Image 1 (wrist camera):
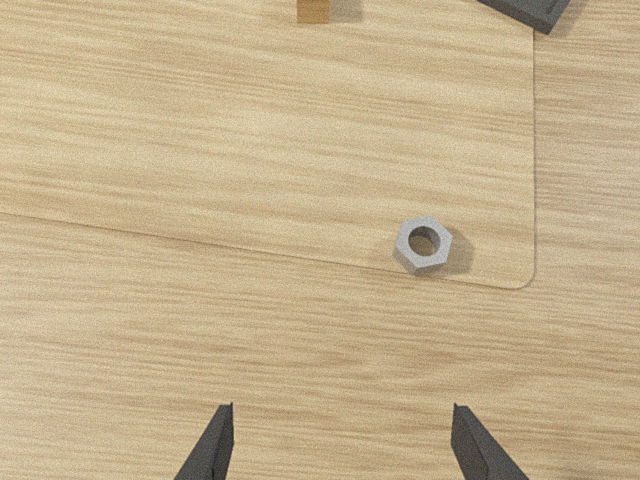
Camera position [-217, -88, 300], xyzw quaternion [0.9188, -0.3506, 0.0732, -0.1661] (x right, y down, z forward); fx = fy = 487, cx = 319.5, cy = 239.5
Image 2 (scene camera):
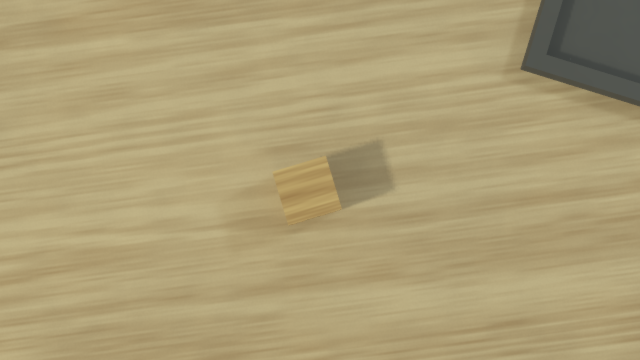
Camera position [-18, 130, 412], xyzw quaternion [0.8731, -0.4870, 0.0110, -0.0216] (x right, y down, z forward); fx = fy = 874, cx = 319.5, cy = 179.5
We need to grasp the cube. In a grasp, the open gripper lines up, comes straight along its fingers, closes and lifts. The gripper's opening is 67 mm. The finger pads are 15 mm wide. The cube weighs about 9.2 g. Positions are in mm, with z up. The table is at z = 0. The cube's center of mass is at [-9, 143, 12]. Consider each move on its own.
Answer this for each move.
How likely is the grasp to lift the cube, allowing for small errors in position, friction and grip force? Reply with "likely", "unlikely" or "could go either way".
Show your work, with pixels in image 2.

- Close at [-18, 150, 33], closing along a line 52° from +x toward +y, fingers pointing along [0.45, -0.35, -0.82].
Open fingertips: [255, 125] and [309, 269]
Their height above the table: 33 mm
Way in: clear.
Between the pads: nothing. They close 5 mm short of it.
Answer: unlikely

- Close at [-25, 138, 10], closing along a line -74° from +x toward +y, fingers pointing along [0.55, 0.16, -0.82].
Open fingertips: [229, 207] and [369, 246]
Their height above the table: 10 mm
Way in: clear.
The fingers overlap it by 11 mm from their tips.
They only catch its edge, so the first finger pushes it aside.
Answer: unlikely

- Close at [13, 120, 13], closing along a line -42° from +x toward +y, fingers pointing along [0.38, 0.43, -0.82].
Open fingertips: [305, 196] and [446, 155]
Their height above the table: 13 mm
Way in: a finger hits the cube at [310, 218].
Answer: unlikely
